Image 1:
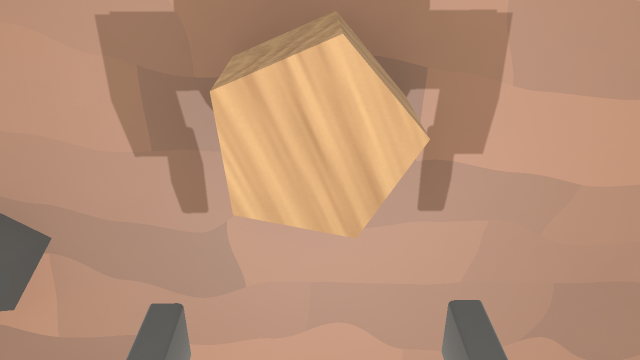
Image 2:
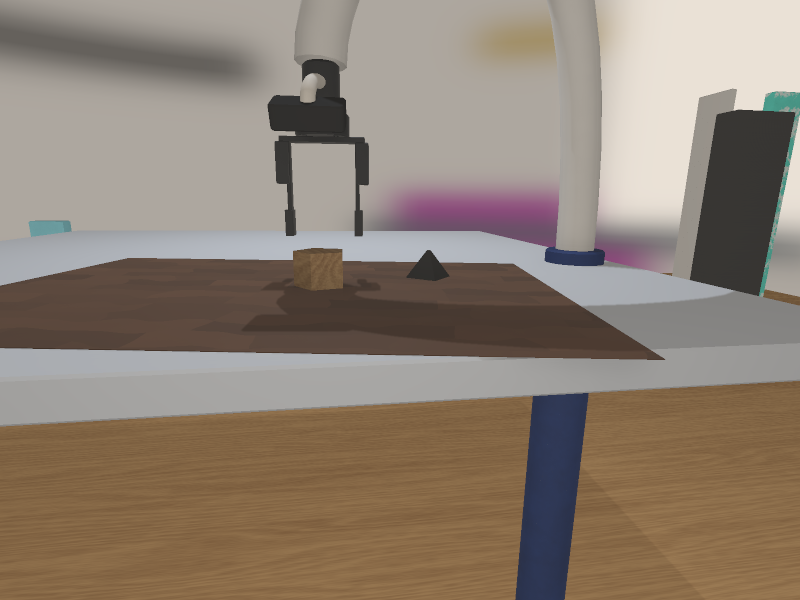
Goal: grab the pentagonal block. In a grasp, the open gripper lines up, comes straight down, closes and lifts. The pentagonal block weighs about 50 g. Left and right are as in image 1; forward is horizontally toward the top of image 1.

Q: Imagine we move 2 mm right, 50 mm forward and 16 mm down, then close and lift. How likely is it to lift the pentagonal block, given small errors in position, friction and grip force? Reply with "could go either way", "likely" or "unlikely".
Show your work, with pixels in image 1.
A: Open fingertips: [188, 144] and [458, 142]
Their height above the table: 35 mm
Way in: clear.
The fingers overlap it by 4 mm from their tips.
Width at the pads: 54 mm
Once gripped, the pads press on it head-on.
Weight: about 50 g
Center of mass: [314, 123], 1 mm horizontally from the middle of where it's gripped
The pads can hold that.
Answer: likely

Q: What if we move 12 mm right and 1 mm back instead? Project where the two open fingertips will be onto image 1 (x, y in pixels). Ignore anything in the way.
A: [231, 331] and [486, 328]

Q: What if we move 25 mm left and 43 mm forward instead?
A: [63, 195] and [361, 193]
